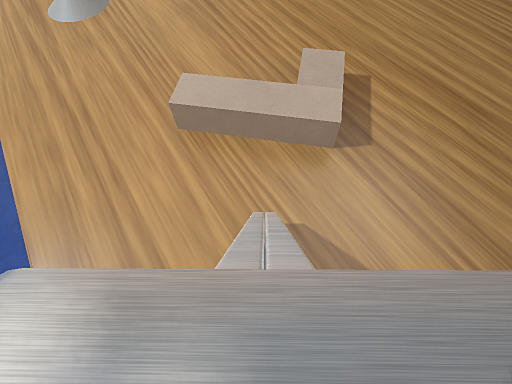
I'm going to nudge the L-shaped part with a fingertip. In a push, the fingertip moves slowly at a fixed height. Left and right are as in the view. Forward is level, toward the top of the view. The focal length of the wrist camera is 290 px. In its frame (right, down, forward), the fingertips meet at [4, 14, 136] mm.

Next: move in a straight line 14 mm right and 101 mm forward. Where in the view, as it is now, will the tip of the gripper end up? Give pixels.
[283, 79]

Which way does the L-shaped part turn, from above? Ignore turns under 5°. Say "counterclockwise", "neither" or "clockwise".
counterclockwise

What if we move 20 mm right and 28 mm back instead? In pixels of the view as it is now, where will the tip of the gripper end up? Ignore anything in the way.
[312, 284]

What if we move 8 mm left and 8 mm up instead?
[246, 215]
